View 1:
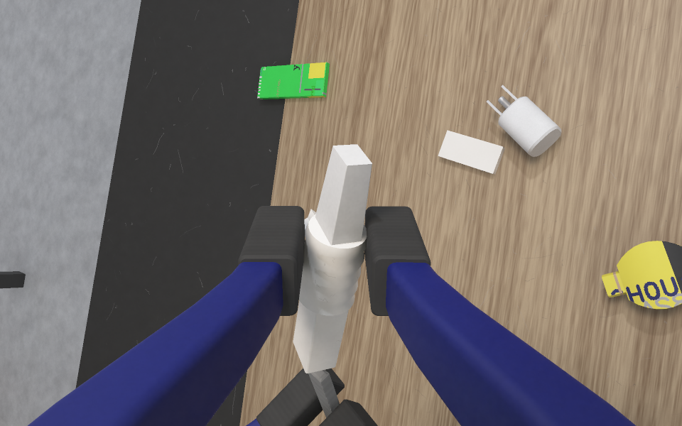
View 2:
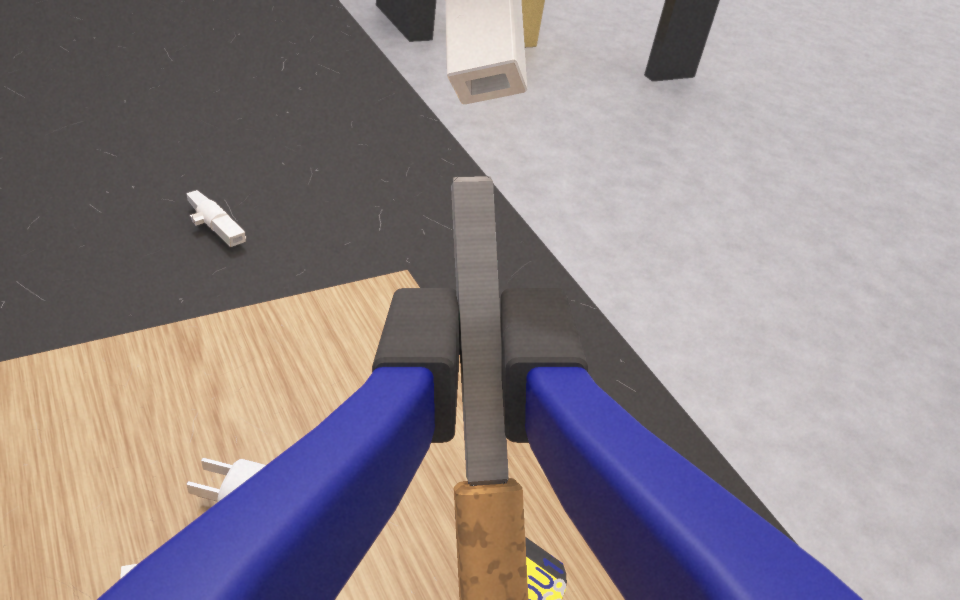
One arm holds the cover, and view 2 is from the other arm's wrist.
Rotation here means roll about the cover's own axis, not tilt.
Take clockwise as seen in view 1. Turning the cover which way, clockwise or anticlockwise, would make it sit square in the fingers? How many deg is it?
Clockwise, 21 deg
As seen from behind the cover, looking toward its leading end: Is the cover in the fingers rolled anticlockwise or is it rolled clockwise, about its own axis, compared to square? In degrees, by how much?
Anticlockwise, 21 deg
